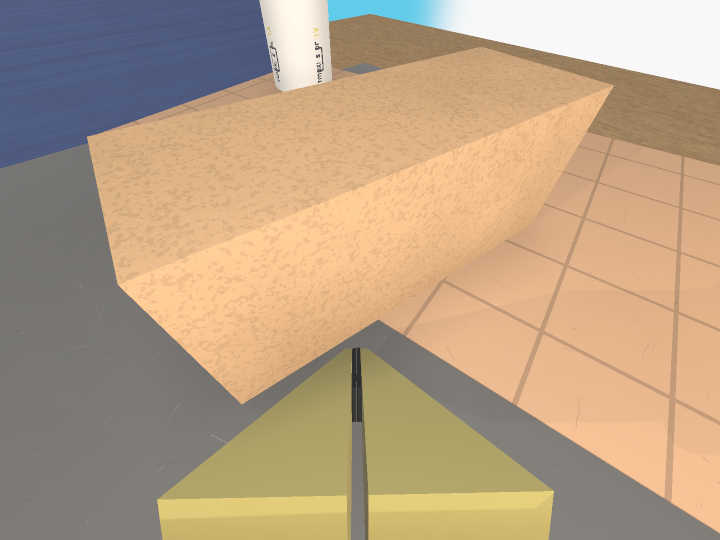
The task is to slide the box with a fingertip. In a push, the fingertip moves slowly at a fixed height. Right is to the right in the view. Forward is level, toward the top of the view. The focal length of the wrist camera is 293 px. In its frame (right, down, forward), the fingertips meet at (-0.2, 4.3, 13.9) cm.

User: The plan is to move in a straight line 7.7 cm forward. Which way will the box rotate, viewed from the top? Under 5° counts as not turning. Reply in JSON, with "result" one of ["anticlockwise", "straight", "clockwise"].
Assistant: {"result": "clockwise"}
